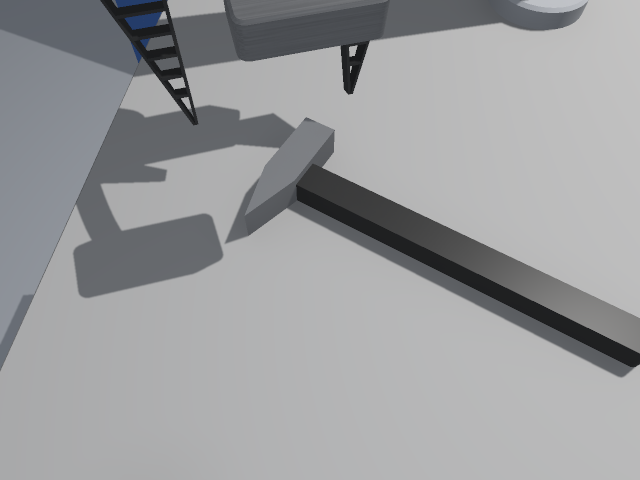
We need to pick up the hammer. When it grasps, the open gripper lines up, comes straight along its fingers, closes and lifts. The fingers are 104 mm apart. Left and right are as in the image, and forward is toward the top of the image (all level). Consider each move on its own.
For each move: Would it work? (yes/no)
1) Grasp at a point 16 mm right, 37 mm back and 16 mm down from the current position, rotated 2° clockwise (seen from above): no
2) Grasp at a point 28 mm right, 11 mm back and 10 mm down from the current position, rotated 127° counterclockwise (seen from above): no
